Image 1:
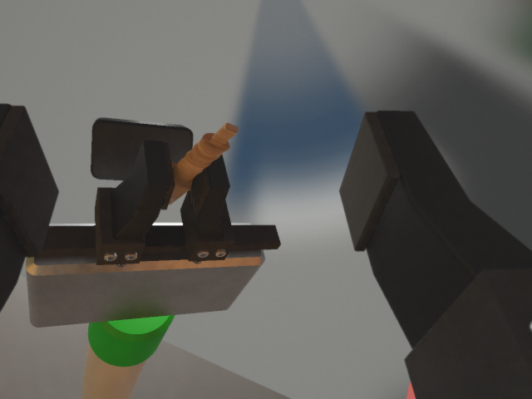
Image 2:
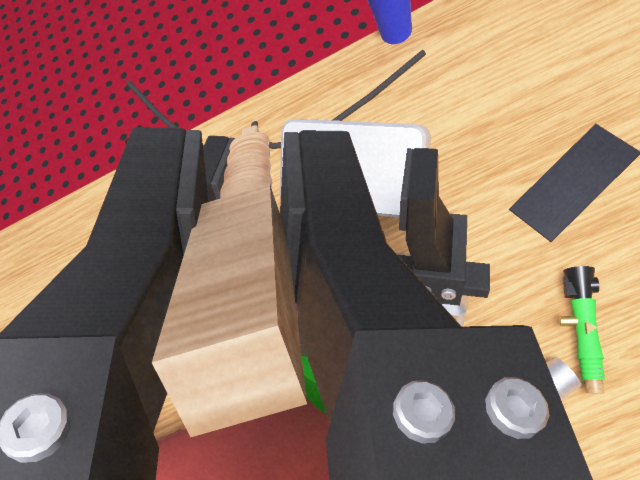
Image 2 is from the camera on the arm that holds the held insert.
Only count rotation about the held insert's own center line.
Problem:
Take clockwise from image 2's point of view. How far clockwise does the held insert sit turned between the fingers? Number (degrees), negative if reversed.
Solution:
-18

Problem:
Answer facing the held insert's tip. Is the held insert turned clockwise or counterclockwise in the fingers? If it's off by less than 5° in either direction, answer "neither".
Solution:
Clockwise

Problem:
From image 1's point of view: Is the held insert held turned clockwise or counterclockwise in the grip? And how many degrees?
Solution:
18° clockwise
